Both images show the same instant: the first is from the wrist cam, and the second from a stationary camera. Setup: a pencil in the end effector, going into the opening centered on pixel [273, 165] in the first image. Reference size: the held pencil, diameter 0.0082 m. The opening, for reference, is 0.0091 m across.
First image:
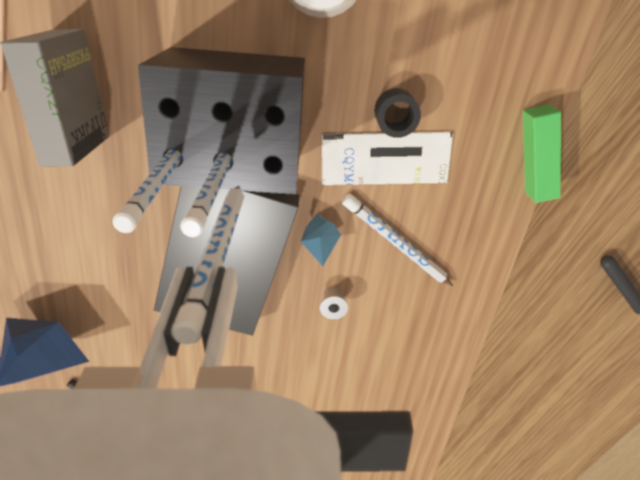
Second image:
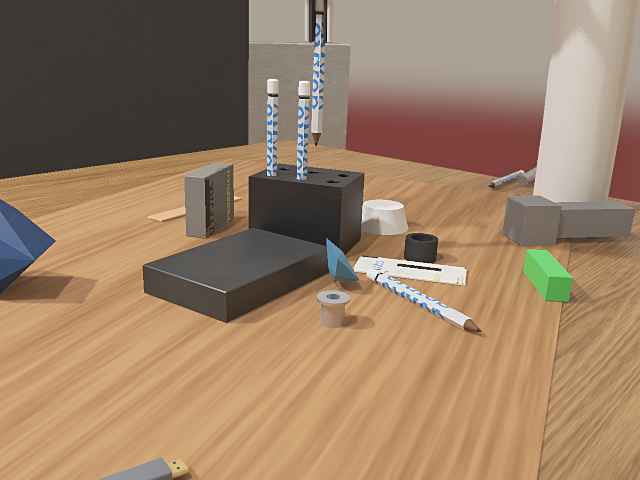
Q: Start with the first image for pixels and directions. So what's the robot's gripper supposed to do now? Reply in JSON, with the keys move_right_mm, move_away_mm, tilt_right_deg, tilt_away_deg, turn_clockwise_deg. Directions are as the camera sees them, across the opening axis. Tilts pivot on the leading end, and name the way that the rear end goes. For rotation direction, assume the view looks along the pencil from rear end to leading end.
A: {"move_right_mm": 12.8, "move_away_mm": -5.0, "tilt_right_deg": 0, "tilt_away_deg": 0, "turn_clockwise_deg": 0}
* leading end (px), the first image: (238, 186)
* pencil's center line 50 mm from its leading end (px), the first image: (219, 239)
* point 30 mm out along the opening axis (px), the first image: (267, 188)
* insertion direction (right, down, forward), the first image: [-0.01, -0.49, 0.87]
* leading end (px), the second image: (316, 146)
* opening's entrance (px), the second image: (332, 181)
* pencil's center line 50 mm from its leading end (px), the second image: (318, 76)
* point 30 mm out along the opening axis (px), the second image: (334, 141)
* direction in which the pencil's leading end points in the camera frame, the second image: [-0.04, 0.95, 0.32]
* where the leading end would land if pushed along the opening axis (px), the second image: (314, 180)
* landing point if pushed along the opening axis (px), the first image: (245, 166)
